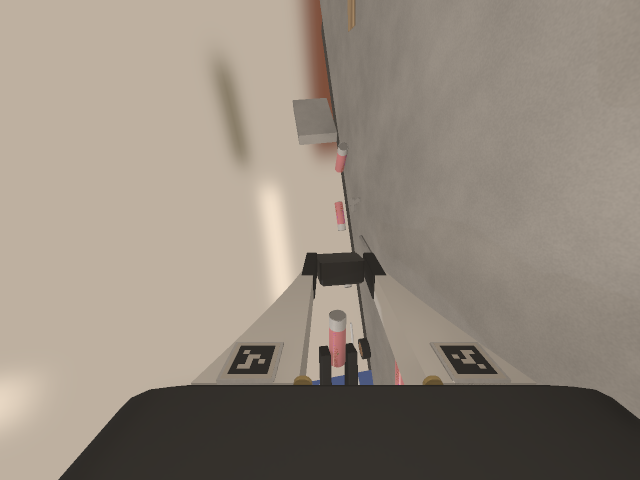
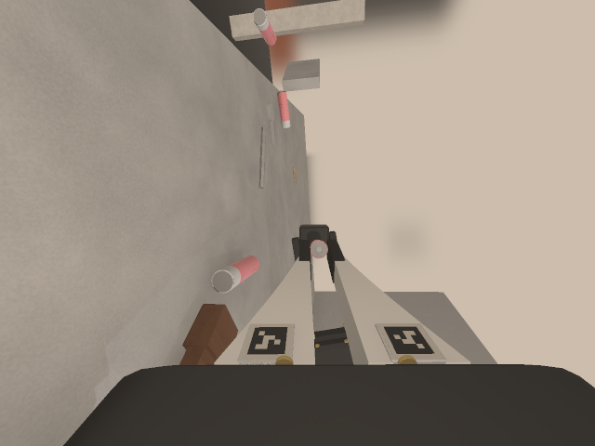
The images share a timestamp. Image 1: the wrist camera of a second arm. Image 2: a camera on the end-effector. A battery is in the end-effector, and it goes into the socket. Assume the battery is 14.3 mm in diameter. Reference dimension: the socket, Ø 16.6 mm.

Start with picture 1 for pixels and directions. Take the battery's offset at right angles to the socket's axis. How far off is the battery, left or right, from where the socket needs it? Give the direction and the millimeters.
2 mm left

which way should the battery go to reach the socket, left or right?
right

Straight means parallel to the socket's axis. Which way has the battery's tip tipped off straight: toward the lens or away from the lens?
Toward the lens, by 10°.

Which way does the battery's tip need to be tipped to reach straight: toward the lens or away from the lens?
Away from the lens, by 10°.

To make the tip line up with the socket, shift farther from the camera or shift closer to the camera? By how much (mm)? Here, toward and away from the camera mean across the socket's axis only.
5 mm farther

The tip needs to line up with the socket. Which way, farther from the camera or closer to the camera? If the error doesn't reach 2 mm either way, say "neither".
Farther

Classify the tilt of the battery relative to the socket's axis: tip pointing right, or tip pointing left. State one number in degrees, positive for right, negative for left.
0

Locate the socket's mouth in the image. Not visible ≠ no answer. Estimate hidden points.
(340, 279)

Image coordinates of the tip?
(337, 315)

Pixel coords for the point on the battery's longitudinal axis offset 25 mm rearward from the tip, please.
(337, 338)

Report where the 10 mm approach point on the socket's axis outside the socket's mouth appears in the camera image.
(340, 291)

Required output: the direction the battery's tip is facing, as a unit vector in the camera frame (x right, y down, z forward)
[-0.01, -0.93, -0.38]

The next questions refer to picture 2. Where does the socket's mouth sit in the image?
(313, 237)

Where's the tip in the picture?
(317, 246)

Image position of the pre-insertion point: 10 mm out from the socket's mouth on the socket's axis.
(313, 239)

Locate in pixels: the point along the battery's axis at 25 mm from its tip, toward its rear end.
(318, 247)

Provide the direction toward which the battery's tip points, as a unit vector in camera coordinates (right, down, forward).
[0.04, 0.05, 1.00]

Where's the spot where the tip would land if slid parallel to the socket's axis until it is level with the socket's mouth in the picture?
(316, 241)

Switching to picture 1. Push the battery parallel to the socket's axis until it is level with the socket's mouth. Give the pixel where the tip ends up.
(337, 281)

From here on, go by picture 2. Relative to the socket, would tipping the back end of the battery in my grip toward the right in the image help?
Yes
